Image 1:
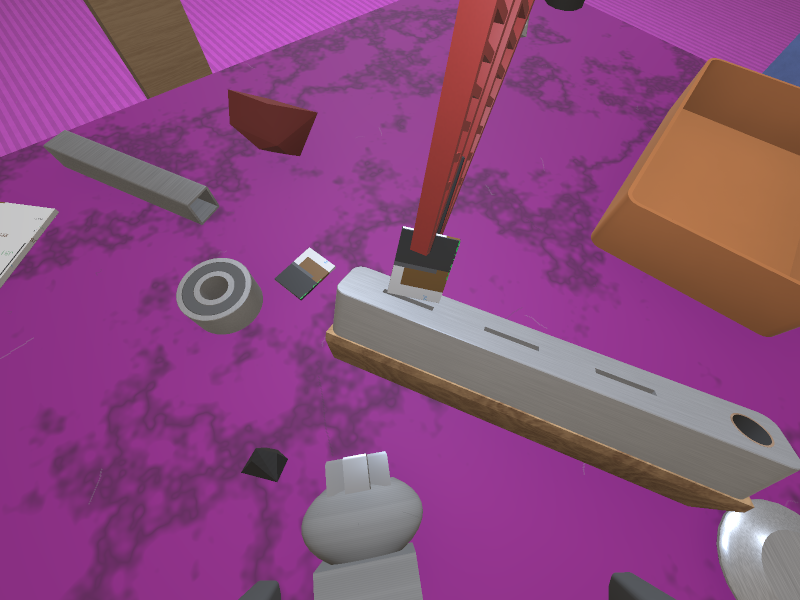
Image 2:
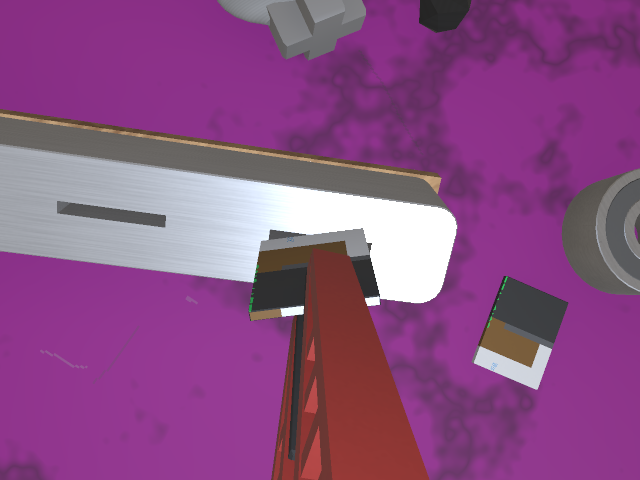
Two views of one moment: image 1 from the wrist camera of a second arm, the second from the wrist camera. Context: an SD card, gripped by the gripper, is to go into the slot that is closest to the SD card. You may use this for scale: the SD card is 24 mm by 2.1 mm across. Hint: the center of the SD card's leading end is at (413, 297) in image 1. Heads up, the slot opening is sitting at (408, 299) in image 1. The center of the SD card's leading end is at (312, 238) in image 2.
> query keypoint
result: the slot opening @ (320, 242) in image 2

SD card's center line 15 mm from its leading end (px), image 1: (421, 269)
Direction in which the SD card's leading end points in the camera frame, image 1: [-0.21, 0.79, 0.57]
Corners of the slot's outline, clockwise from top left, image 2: (269, 229), (372, 243), (369, 254), (268, 241)
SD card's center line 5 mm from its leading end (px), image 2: (312, 247)
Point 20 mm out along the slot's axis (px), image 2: (323, 277)
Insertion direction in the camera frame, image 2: [-0.03, -0.37, 0.93]
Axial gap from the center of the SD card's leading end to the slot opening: 4.2 mm
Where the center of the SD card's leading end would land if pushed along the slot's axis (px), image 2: (312, 231)
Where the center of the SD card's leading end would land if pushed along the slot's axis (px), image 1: (411, 304)
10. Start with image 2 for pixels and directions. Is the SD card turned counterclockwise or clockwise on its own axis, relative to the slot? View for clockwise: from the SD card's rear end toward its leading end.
Counterclockwise
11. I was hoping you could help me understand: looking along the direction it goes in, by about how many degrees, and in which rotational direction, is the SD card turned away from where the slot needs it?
16° counterclockwise
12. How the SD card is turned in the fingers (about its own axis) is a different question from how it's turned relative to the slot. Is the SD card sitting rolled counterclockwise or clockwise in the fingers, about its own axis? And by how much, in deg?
21° counterclockwise
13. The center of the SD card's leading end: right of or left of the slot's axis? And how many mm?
1.8 mm left
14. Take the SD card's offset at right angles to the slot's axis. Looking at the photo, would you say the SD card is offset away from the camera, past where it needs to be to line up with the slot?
No
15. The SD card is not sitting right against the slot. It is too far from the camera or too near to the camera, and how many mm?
Too near to the camera, by 2.8 mm.
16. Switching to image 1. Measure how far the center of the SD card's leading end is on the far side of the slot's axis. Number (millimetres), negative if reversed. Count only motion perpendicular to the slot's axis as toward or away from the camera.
-2.7
